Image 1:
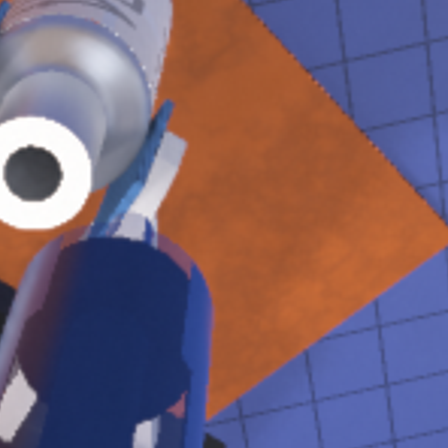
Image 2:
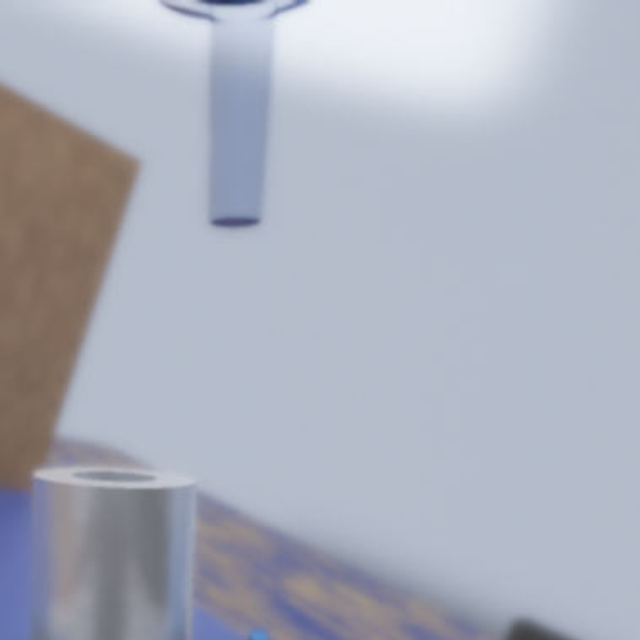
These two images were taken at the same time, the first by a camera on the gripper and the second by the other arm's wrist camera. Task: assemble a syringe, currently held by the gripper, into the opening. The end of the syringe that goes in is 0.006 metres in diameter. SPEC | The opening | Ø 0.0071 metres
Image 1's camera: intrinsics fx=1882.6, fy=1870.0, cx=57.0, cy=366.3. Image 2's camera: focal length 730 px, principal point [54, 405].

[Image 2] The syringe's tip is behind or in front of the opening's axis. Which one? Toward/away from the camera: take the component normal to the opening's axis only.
behind
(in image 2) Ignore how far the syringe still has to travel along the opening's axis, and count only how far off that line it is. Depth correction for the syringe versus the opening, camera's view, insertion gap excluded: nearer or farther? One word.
nearer
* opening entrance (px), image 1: [32, 174]
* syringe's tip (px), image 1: [130, 233]
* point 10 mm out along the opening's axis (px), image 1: [22, 201]
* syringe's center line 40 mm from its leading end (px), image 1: [97, 391]
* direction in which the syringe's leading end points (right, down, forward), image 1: [0.11, -0.40, 0.91]
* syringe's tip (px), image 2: [234, 222]
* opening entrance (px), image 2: [114, 476]
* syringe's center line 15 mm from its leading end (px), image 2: [241, 58]
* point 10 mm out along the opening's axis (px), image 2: [118, 355]
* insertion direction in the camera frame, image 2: [-0.03, 1.00, 0.02]
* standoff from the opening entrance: 22.9 mm
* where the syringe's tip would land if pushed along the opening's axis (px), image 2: [225, 470]
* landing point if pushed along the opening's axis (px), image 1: [144, 166]
